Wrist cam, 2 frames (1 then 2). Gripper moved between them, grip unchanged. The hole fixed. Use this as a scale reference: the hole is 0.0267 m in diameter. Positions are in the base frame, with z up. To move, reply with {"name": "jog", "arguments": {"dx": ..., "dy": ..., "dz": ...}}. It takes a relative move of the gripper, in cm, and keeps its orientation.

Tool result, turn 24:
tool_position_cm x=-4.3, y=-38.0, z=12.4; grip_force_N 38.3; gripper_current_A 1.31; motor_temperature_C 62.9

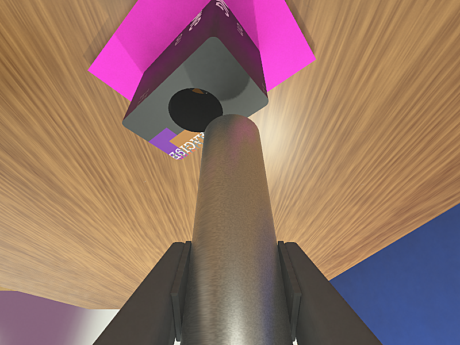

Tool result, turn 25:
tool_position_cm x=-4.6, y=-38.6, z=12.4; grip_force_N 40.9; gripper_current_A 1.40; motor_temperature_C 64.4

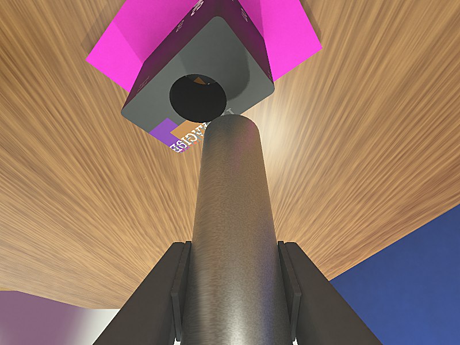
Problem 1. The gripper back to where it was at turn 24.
{"name": "jog", "arguments": {"dx": 0.3, "dy": 0.6, "dz": 0.0}}

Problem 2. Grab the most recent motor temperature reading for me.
64.4 C
